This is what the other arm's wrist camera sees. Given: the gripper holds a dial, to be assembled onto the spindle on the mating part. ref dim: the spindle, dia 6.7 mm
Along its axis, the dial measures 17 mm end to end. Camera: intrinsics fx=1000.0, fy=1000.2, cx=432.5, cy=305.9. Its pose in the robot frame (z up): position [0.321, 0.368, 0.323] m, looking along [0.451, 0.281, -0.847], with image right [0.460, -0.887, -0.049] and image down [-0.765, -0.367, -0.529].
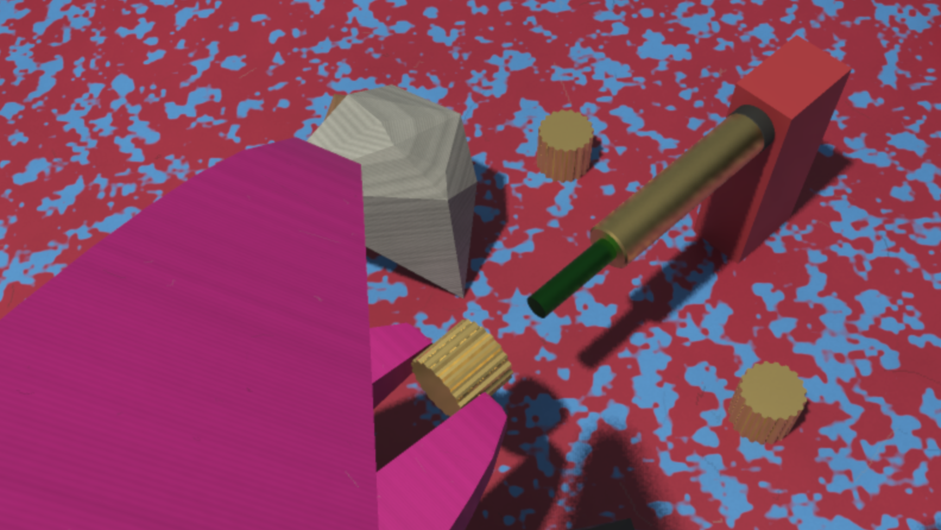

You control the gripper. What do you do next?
It's lined up and straight, so guide it straight on.

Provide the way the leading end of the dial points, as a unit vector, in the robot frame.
[0.94, -0.35, 0.00]

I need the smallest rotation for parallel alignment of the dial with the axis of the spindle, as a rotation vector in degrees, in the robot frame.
[0, 0, 0]

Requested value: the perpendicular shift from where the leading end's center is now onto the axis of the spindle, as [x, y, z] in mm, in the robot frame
[0.0, 0.0, 0.0]

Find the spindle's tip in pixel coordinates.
[536, 307]

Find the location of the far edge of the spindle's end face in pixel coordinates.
[532, 311]

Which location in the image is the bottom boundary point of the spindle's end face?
[544, 318]

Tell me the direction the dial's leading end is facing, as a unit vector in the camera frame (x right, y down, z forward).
[0.74, -0.59, 0.32]

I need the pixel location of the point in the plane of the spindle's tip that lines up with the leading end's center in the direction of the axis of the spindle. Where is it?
[536, 307]
